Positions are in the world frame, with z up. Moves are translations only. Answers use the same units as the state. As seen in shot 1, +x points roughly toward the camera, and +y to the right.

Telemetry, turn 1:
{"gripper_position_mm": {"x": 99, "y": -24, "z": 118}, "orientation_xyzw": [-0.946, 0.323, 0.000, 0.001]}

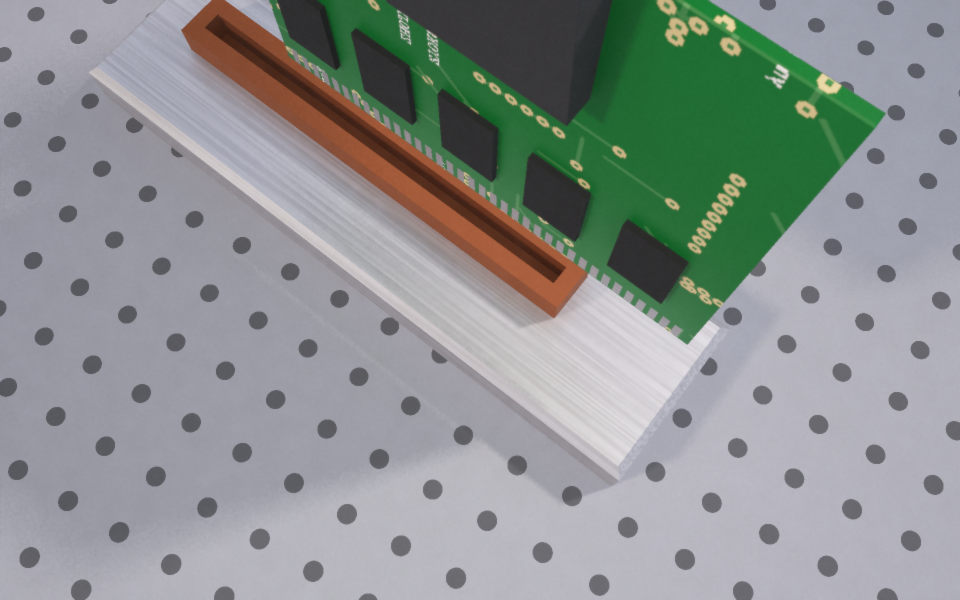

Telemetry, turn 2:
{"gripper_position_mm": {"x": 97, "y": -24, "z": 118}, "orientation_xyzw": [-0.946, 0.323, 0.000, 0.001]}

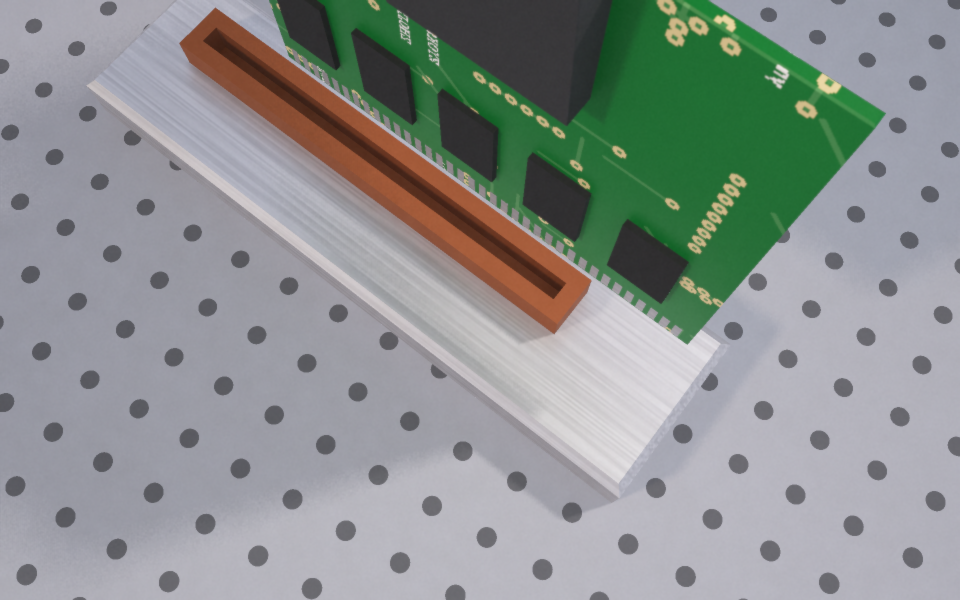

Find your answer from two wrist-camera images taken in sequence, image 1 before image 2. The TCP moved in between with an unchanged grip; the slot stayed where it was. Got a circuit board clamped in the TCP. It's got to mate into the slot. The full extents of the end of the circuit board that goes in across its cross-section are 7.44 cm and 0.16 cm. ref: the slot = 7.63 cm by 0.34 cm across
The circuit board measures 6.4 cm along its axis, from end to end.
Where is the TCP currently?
{"x": 97, "y": -24, "z": 118}
